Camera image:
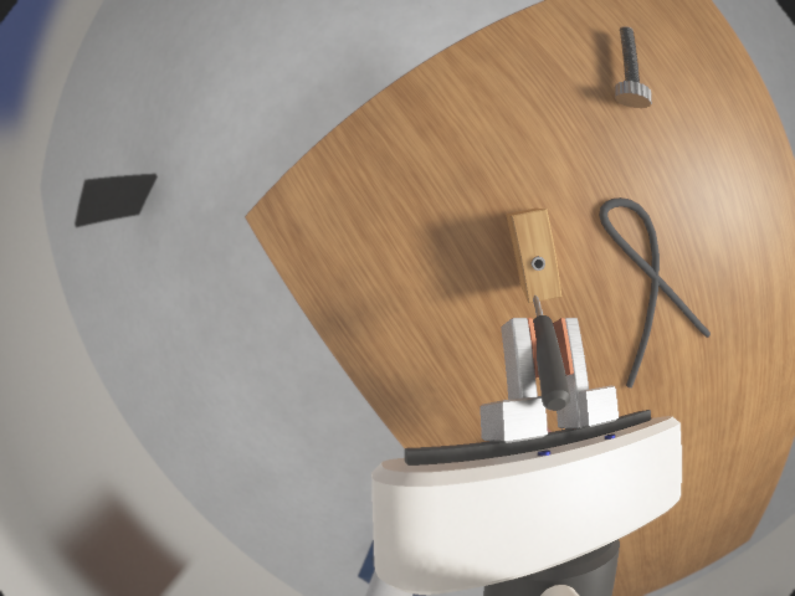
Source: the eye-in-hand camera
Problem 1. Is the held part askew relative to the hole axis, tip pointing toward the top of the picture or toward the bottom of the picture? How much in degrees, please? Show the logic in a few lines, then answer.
Tip at x=534, y=294
50 mm back along its center line: x=547, y=348
If it were straight, that would be at x=552, y=328
The difference has a component of 21.4 px toward the bottom of the picture
At about 2.18 px/mm, that's 21.4 / 2.18 = 9.8 mm
Its back end leans asin(9.8 / 50) = 11° that way, so its tip points toward the top of the picture
Answer: up, 11°
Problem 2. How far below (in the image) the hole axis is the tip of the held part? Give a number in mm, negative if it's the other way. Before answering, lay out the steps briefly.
Tip at x=534, y=294, hole at x=538, y=263
Gap along the axis ≈ 10.8 mm
Pushed straight in, it lands at x=532, y=289
Its miss has a component of 26.5 px toward the bottom of the picture
Scale that way ≈ 1.64 px/mm
Offset = 26.5 / 1.64 = 16.2 mm
Answer: 16.2
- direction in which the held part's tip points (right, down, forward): [0.27, -0.50, 0.82]
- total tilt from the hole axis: 11°
